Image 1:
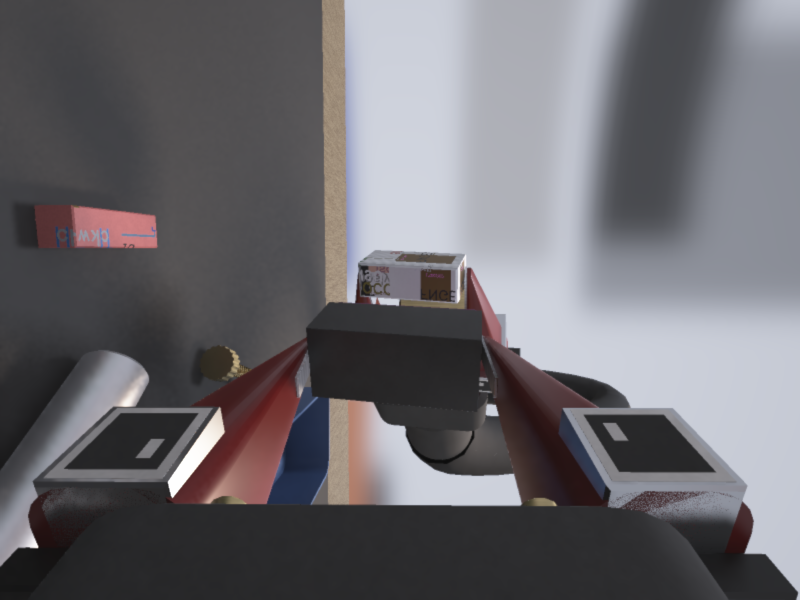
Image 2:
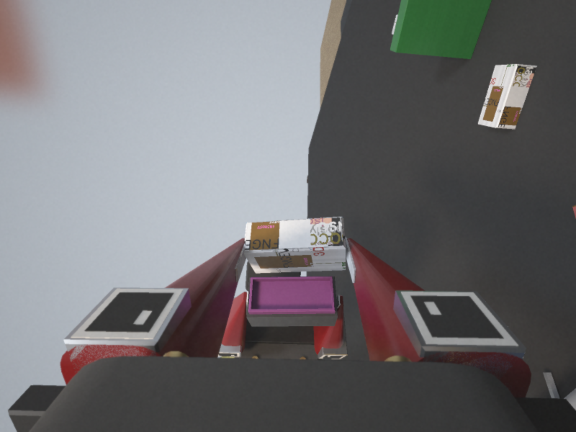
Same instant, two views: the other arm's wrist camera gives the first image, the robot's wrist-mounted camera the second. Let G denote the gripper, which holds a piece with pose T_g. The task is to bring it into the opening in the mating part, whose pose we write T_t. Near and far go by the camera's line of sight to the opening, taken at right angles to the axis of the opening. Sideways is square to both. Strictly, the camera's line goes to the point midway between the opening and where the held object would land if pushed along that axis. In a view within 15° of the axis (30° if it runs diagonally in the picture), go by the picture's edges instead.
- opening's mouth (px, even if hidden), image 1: (406, 332)
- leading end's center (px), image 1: (406, 283)
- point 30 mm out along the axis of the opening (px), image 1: (418, 298)
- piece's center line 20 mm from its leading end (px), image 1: (419, 268)
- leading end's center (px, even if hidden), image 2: (300, 257)
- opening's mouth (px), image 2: (291, 293)
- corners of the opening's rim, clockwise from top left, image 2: (252, 279), (330, 278), (332, 308), (250, 309)
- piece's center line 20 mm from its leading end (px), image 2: (293, 235)
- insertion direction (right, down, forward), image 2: [0.04, 0.53, 0.84]
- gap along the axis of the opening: 29.5 mm
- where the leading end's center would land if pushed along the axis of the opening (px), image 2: (300, 281)
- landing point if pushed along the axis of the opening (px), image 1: (391, 313)
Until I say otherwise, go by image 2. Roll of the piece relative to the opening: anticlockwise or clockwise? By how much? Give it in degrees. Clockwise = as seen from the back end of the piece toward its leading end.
clockwise, 1.3 degrees
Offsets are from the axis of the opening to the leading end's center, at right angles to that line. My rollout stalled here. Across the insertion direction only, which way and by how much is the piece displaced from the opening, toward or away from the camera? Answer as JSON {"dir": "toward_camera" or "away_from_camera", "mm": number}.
{"dir": "away_from_camera", "mm": 5.8}
